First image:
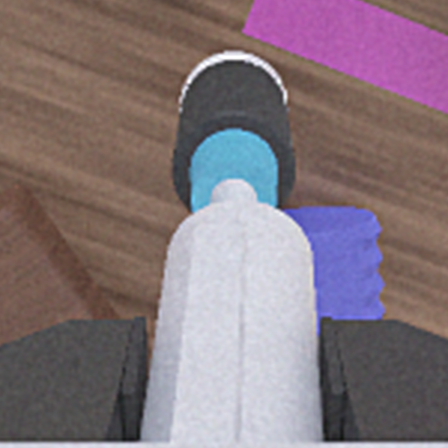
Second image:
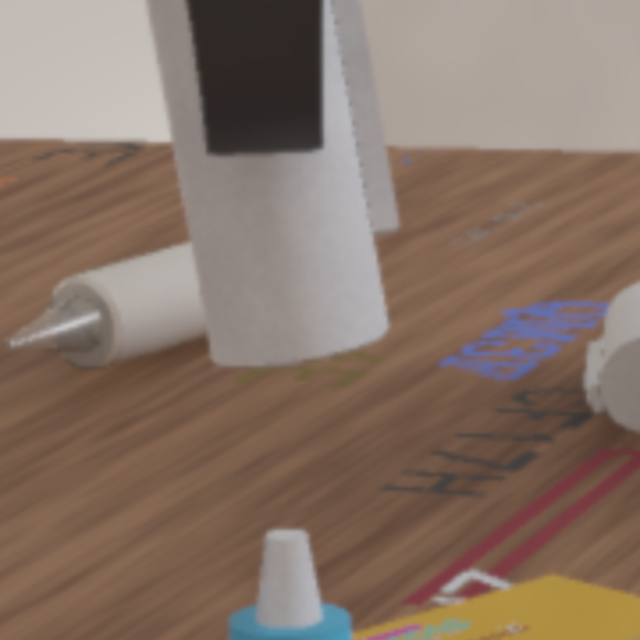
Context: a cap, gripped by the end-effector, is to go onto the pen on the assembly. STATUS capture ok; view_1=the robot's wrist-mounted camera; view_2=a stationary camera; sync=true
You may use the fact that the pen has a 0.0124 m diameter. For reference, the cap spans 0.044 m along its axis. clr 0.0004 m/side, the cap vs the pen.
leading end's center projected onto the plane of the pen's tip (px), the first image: (238, 208)
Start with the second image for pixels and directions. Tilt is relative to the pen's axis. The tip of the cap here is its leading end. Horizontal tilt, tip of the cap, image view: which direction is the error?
Right
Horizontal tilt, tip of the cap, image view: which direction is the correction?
Left
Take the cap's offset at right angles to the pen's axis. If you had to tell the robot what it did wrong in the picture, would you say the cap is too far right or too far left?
I'd say it's too far right.
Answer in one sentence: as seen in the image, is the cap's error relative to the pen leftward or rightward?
Its error is rightward.
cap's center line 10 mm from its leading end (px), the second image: (281, 238)
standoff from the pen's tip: 17.8 mm
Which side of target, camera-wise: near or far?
Near.
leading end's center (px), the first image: (239, 263)
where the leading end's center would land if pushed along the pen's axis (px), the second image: (307, 535)
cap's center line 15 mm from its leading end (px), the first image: (236, 340)
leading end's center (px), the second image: (300, 346)
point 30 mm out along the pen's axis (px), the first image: (234, 327)
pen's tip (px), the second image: (286, 534)
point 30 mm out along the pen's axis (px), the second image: (274, 212)
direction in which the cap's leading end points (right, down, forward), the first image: [0.03, -0.52, 0.85]
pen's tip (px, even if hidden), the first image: (233, 222)
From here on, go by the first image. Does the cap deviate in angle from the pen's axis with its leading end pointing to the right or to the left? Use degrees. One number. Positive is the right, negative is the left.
2
